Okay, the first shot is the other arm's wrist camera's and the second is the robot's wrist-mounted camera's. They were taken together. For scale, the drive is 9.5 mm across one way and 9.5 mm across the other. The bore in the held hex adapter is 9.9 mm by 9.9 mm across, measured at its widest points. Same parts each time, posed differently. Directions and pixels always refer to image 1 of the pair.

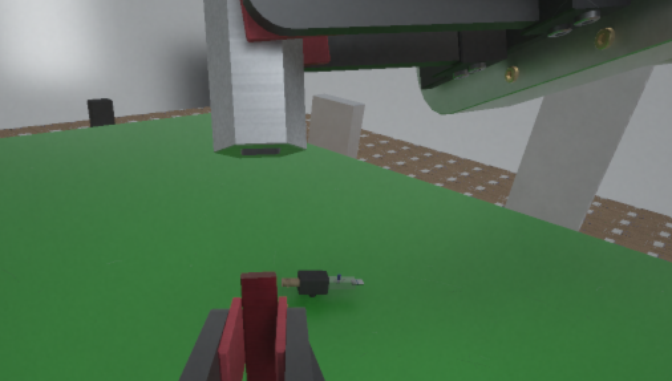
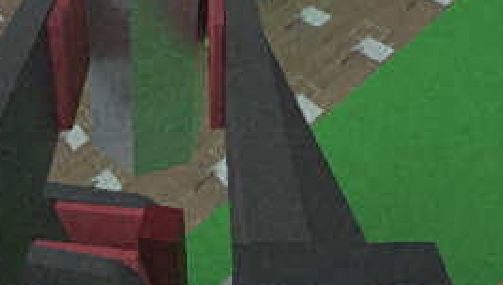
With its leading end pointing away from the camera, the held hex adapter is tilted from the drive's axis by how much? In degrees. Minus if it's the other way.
-4
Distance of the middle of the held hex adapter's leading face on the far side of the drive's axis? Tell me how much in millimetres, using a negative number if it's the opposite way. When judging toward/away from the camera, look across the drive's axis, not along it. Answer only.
0.1
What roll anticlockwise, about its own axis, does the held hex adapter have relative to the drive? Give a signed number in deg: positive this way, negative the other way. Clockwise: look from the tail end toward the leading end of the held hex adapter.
0
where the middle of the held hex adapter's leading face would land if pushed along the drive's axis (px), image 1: (266, 274)

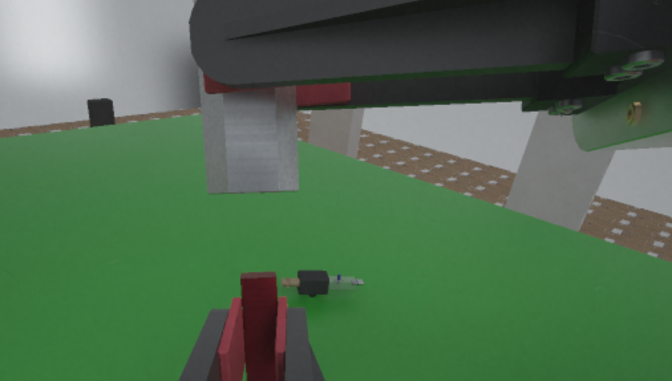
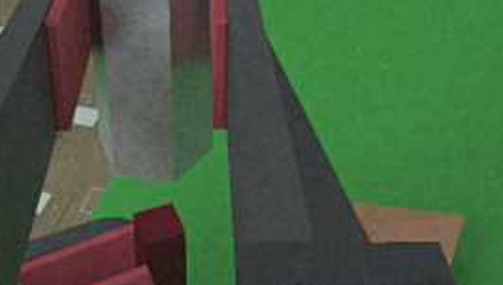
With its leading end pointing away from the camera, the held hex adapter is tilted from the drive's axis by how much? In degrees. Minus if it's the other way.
0
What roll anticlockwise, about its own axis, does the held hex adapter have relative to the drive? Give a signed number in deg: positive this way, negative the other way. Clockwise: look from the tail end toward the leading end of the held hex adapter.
0
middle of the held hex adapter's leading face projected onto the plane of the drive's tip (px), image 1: (257, 274)

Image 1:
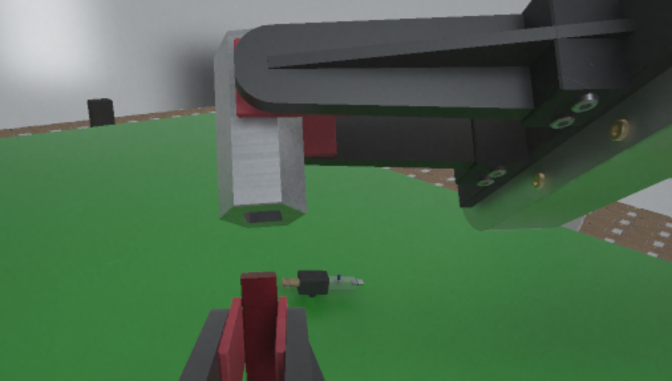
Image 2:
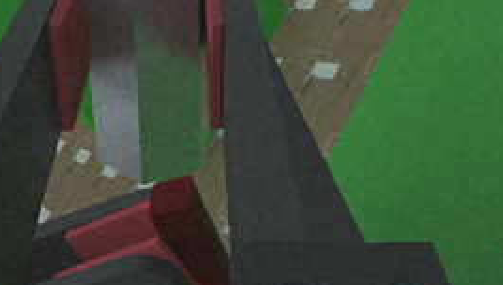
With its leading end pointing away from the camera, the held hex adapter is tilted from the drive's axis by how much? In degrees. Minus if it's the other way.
-19
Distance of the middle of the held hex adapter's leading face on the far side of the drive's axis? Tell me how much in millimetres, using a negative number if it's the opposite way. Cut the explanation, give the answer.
2.3
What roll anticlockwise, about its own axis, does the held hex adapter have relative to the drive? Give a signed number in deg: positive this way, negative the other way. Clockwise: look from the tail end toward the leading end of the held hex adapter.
-8
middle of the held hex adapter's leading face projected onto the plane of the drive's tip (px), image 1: (265, 273)

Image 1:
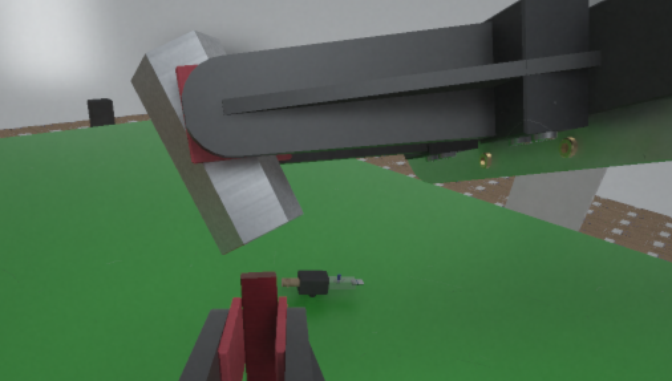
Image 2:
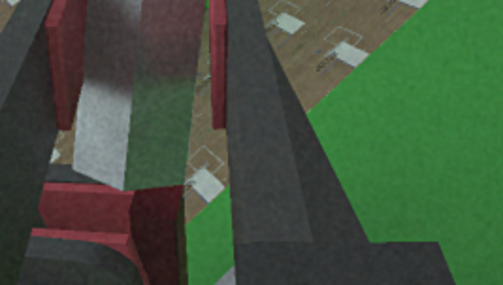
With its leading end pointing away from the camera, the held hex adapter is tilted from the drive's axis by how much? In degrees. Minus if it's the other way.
-4
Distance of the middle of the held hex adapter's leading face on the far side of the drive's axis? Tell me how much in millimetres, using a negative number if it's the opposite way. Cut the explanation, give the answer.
-3.6
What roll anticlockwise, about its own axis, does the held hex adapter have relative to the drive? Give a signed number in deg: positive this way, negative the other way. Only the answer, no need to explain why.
4
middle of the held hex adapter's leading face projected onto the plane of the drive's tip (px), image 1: (265, 276)
